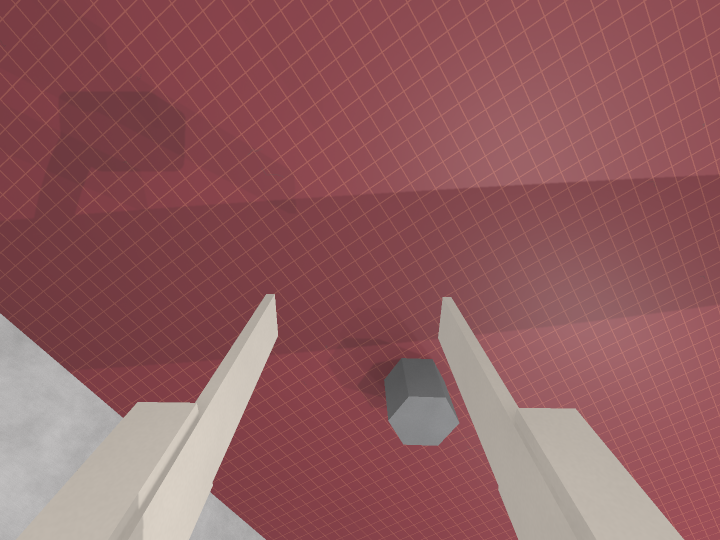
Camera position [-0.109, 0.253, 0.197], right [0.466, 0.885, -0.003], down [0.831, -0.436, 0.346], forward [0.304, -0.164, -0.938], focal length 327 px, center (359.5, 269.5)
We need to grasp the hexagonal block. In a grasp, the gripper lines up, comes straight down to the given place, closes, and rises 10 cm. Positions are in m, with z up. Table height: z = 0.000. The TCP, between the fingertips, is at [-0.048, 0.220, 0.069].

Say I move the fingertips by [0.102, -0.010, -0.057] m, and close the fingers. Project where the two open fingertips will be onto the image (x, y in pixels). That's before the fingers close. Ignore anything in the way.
[362, 396] and [464, 398]

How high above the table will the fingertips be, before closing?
0.012 m

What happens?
It's held firmly, and lifts cleanly.

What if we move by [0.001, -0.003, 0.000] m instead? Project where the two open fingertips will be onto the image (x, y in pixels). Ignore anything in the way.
[271, 318] and [434, 321]

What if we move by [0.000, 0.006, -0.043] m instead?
[303, 273] and [431, 276]
